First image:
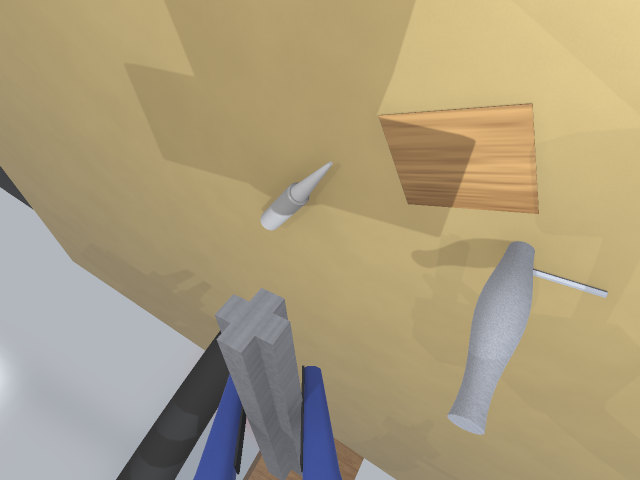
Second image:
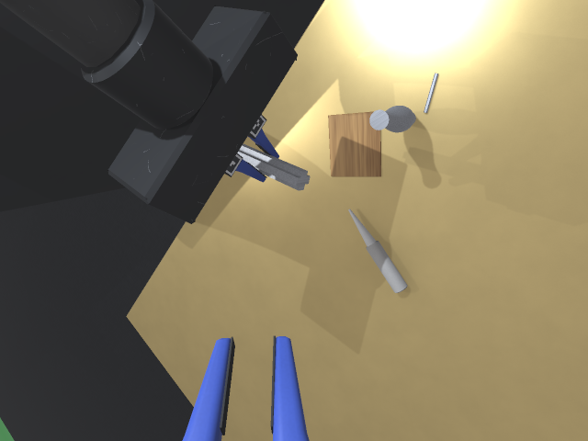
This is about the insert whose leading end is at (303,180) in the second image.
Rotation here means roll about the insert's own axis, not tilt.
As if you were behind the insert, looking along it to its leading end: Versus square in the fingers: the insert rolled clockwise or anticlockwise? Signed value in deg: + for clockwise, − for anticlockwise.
31
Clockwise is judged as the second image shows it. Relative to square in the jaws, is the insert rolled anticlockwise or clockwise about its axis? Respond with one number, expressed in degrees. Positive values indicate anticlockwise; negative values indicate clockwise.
31
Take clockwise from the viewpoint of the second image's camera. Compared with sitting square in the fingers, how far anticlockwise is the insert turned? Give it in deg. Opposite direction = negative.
31
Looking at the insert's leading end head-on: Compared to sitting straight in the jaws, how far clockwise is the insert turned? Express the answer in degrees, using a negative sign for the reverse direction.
-31
